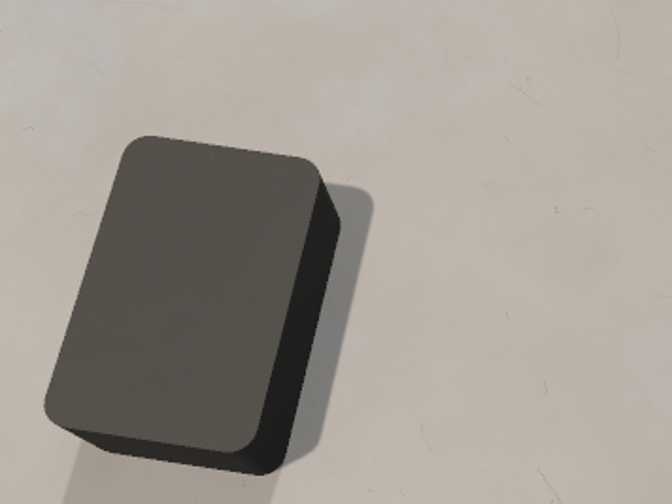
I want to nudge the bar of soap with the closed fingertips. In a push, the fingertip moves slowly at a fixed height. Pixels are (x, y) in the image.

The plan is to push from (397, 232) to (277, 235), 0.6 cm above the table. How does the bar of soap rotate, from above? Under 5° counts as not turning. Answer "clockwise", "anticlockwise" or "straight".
anticlockwise
